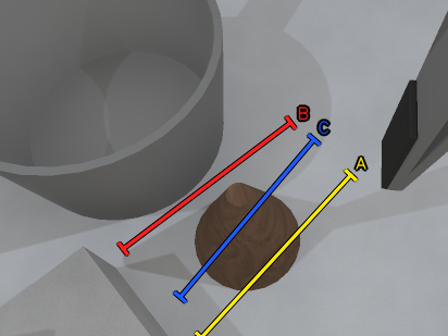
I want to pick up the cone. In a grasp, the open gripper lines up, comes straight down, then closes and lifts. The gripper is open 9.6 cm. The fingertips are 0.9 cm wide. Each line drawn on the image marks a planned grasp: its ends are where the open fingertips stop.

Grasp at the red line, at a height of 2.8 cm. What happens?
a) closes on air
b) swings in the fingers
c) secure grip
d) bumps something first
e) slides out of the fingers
a
